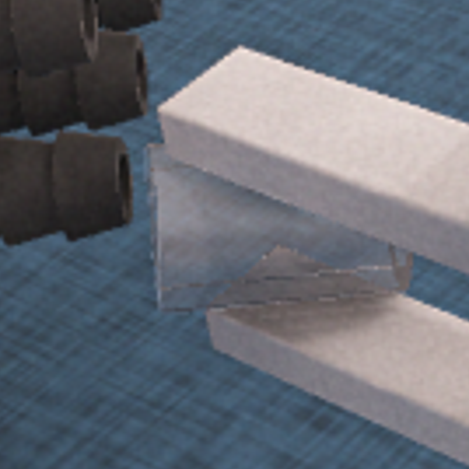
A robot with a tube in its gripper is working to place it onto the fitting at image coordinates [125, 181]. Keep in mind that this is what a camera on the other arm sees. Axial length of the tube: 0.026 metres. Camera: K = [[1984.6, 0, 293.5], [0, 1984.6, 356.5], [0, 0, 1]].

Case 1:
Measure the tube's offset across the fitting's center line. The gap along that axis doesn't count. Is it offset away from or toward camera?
Toward
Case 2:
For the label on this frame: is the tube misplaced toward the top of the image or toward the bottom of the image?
Bottom
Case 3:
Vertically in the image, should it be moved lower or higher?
Higher
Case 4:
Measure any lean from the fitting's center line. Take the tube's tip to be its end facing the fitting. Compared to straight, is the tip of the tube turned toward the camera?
Yes
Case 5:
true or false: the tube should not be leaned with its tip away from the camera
false
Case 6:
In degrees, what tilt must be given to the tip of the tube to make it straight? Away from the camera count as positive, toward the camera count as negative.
+11.9°
